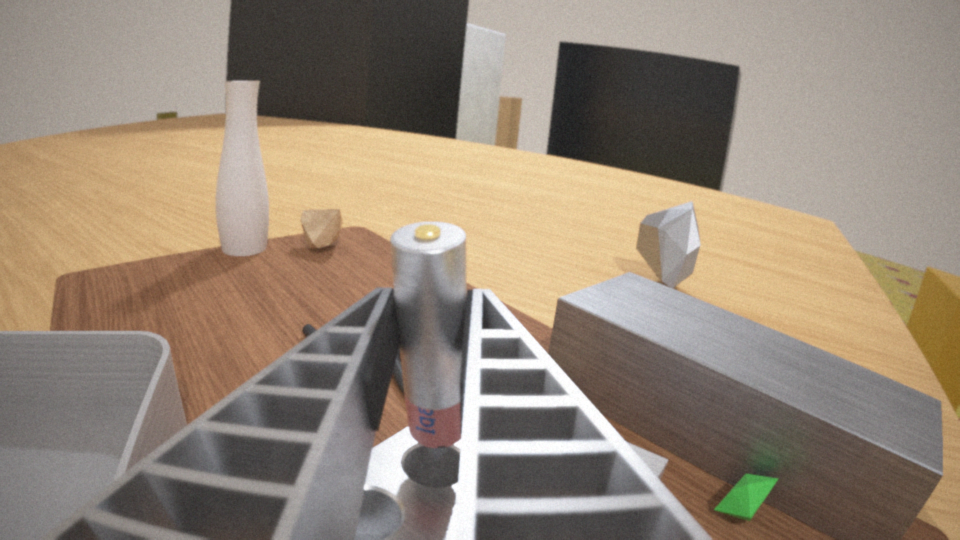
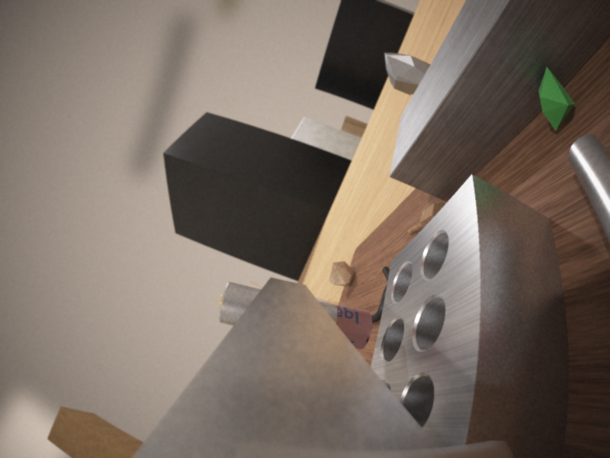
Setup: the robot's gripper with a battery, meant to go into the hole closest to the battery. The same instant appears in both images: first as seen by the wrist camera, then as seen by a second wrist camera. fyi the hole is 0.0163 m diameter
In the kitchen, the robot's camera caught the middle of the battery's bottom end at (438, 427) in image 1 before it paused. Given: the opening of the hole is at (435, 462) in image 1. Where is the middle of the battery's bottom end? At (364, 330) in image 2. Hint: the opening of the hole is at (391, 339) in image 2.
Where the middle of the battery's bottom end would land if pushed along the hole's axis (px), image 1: (436, 460)
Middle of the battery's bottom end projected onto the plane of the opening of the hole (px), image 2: (391, 338)
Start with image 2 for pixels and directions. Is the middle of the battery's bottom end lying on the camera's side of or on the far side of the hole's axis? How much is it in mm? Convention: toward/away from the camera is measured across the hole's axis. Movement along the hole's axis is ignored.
0.7 mm to the far side
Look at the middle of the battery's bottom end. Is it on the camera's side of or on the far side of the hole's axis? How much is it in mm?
0.7 mm to the far side
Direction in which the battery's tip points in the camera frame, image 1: [-0.01, 0.89, 0.46]
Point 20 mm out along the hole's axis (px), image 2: (341, 324)
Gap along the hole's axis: 10.9 mm
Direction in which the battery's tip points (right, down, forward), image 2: [0.97, 0.23, 0.09]
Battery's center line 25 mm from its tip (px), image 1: (433, 343)
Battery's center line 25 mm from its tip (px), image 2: (296, 318)
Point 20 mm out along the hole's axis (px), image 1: (440, 399)
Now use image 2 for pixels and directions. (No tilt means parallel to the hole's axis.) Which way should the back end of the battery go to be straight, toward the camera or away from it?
Away from the camera, by 2.7°.
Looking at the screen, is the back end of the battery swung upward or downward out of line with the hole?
downward
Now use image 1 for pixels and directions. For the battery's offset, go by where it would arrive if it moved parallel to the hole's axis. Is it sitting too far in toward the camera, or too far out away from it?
Too far out away from it
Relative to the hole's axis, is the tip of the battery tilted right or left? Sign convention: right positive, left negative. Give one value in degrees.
5.3
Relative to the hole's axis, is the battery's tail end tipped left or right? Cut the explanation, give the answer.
Left
